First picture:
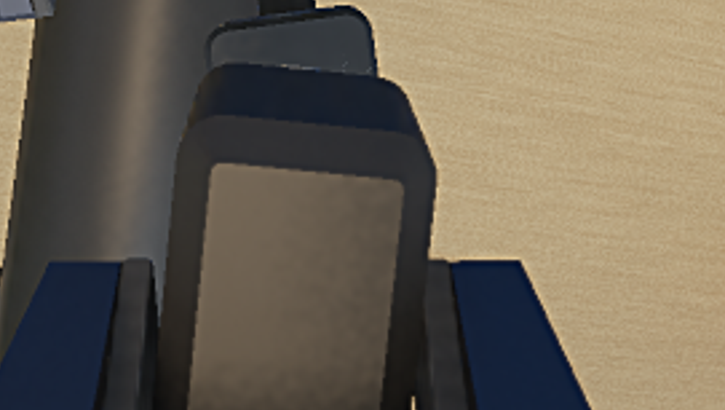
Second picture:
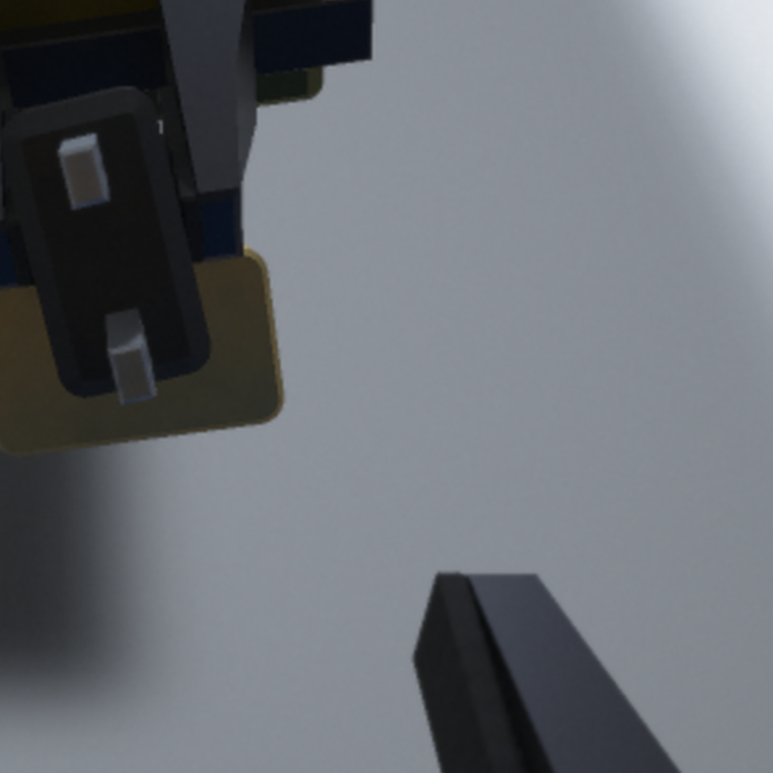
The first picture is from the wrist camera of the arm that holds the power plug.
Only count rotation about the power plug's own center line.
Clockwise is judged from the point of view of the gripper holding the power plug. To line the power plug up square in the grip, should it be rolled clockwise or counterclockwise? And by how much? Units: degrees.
Counterclockwise, 6°

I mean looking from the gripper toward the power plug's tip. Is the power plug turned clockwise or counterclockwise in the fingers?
Clockwise

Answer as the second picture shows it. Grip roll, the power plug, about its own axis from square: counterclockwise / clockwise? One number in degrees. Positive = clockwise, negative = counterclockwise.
-6

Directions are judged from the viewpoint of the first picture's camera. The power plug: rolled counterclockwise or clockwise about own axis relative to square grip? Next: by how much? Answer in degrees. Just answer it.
Clockwise, 6°
